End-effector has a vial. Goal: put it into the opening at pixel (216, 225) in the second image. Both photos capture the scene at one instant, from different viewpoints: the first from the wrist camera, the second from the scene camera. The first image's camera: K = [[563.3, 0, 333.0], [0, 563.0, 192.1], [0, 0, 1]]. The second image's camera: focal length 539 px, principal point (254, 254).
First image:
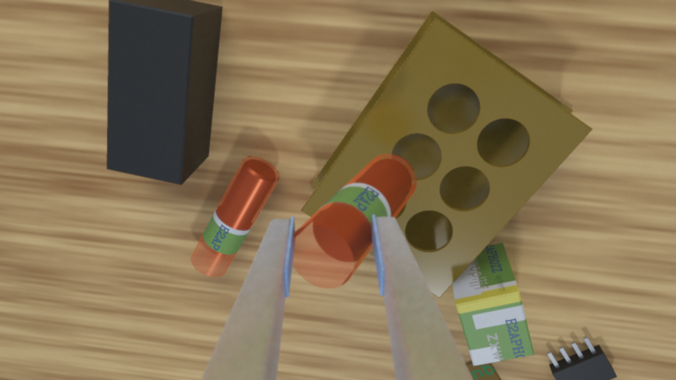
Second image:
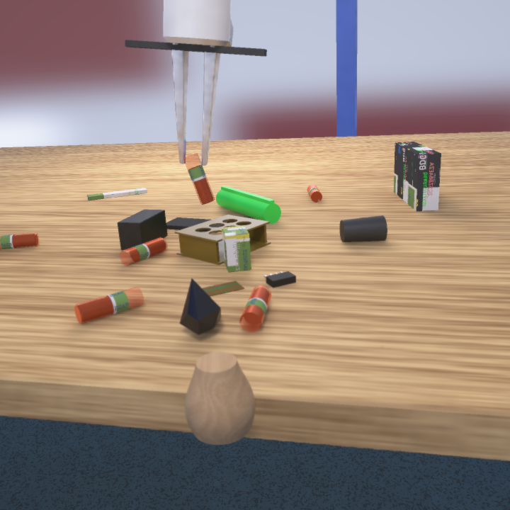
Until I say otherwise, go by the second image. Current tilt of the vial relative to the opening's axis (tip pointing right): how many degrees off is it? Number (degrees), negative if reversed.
16

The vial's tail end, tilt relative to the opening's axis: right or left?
Left

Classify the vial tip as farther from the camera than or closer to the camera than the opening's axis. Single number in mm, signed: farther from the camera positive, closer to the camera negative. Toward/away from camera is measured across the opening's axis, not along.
3.6

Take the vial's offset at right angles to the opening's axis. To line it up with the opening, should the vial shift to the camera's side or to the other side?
the camera's side

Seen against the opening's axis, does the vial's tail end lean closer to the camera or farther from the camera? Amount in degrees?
Farther, 4 degrees

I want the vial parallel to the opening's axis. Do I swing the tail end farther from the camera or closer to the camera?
Closer
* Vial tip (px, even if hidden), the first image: (391, 178)
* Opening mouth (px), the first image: (416, 157)
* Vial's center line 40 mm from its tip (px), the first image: (336, 239)
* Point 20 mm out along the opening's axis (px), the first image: (417, 180)
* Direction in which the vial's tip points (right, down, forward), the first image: [0.39, -0.36, 0.85]
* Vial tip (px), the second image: (208, 202)
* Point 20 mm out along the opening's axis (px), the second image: (215, 205)
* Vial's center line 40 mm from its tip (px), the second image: (193, 163)
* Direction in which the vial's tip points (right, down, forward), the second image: [0.34, 0.91, 0.26]
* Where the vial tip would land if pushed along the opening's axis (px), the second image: (210, 224)
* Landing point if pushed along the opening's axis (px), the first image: (393, 150)

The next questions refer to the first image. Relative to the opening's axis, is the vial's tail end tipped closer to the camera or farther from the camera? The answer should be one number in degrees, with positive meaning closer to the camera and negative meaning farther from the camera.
1
